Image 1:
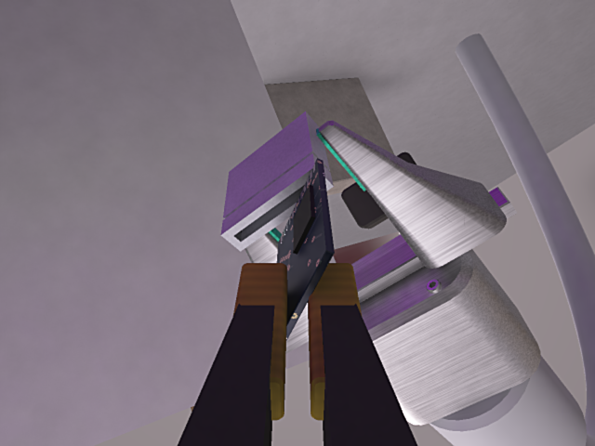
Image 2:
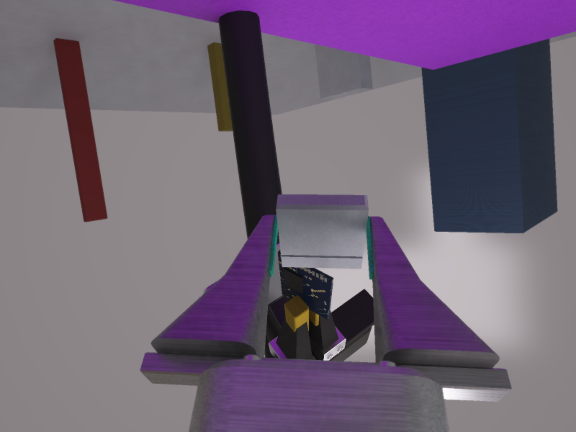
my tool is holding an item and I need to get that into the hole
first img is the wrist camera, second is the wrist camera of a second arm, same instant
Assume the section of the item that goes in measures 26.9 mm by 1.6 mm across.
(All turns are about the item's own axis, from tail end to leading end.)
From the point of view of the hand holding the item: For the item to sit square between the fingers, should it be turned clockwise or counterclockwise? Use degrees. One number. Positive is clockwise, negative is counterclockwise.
-22
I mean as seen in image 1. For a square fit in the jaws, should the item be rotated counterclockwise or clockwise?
counterclockwise
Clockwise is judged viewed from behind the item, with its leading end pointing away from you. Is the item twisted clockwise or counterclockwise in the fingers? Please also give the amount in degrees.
clockwise, 22°
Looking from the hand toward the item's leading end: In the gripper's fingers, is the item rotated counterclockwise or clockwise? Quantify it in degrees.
clockwise, 22°
